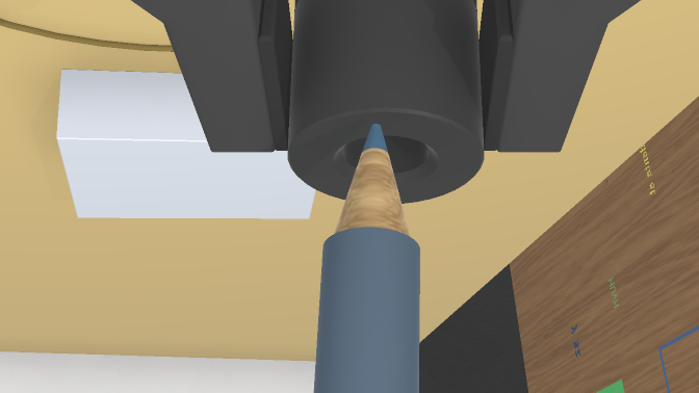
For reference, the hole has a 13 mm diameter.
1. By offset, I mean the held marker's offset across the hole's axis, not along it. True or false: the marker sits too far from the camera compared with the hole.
False

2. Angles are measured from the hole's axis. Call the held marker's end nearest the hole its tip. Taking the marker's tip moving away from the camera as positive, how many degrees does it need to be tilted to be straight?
-3.3°

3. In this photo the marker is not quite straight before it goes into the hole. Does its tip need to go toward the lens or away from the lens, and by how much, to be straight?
Toward the lens, 3.3°

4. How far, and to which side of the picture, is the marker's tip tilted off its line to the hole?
1.5° to the right

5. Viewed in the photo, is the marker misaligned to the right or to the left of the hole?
Left

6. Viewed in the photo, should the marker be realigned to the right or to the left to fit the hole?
Right
